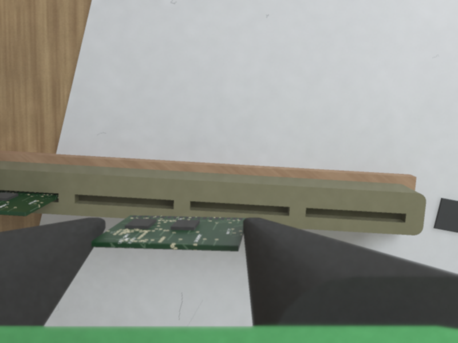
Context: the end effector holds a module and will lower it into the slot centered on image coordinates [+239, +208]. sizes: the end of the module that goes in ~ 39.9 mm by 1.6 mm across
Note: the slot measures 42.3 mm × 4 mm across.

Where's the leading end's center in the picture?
[187, 218]
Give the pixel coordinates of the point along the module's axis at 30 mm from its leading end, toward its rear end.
[168, 240]
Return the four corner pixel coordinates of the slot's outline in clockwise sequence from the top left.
[190, 201], [289, 206], [289, 215], [189, 210]
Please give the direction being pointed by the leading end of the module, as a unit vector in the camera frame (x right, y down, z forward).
[0.10, -0.10, 0.99]
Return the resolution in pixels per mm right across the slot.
2.4
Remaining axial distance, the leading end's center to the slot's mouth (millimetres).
Can't tell exactly from nearly end-on: about 27 to 49 mm. A look from the side would help.
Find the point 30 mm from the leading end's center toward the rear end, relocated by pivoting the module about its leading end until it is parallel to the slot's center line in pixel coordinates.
[177, 244]
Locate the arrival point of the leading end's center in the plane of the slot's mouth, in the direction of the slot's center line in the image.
[197, 195]
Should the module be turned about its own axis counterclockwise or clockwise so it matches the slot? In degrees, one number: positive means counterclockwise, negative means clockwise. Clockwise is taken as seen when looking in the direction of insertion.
-3
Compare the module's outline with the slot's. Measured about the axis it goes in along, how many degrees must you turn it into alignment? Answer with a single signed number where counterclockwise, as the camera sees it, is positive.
-3 degrees
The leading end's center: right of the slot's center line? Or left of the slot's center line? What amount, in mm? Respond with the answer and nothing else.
left, 18 mm
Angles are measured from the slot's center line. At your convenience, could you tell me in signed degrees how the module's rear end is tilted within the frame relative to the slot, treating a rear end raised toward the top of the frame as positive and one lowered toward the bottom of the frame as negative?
+2°
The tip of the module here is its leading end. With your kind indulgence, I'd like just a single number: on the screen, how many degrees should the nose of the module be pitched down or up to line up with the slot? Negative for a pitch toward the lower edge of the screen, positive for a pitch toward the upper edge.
+2°
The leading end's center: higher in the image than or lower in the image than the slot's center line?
higher
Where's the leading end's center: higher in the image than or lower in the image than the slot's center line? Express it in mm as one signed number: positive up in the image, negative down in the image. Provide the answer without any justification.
+6
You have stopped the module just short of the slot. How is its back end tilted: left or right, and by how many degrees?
Left, 5°
